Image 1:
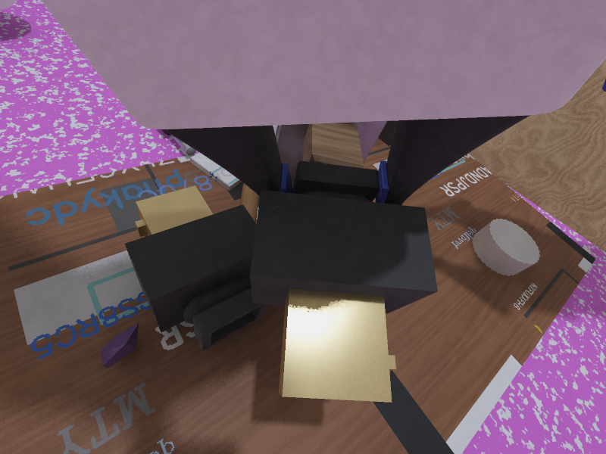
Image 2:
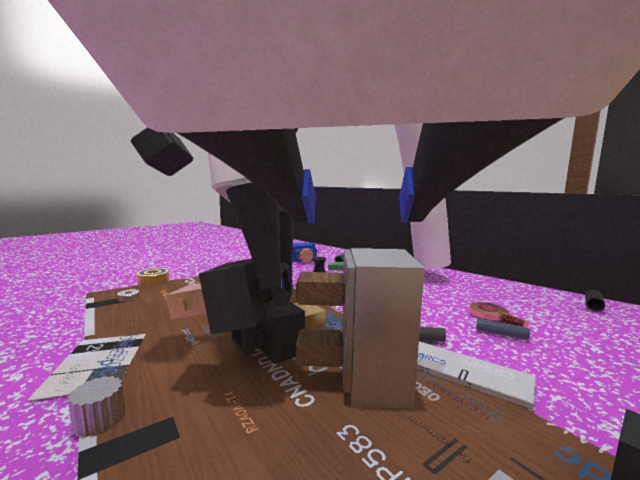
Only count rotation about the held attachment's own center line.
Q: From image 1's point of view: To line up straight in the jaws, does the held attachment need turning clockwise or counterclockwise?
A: counterclockwise
